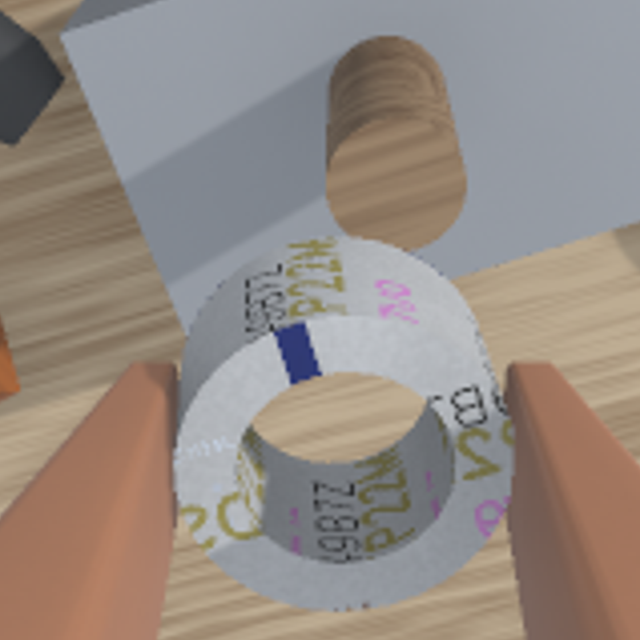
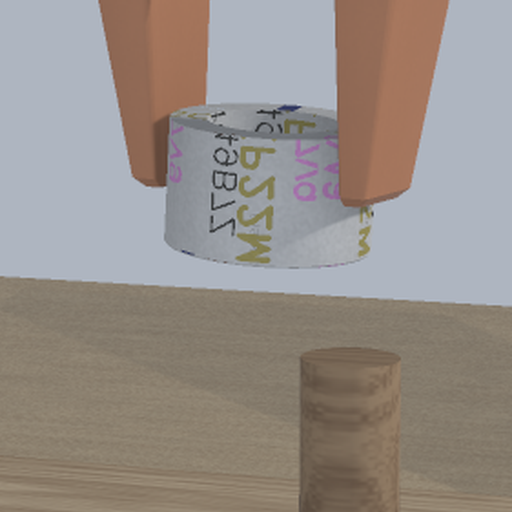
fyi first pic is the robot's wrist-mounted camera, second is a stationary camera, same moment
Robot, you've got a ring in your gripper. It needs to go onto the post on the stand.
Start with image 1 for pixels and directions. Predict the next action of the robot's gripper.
Swing the ring's rear end 3 deg left, pivoting on its leading end. Shift the ring 7.3 mm right and 13.8 mm toward the camera. Then slide it straight on.
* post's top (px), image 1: (396, 186)
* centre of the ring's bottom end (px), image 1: (334, 377)
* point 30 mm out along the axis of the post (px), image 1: (406, 292)
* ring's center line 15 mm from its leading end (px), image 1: (343, 449)
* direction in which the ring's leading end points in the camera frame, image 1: [-0.06, -0.45, 0.89]
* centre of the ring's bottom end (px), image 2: (267, 245)
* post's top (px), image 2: (350, 357)
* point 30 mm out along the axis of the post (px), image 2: (352, 164)
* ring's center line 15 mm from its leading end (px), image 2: (272, 147)
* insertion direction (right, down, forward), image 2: [0.01, 0.99, 0.12]
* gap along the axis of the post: 18.8 mm
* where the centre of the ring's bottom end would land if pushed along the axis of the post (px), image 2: (266, 368)
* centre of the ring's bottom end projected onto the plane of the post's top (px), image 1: (335, 305)

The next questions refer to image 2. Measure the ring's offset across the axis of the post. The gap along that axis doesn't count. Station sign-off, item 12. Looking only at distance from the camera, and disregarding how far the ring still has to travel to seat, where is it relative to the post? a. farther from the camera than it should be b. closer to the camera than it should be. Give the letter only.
b
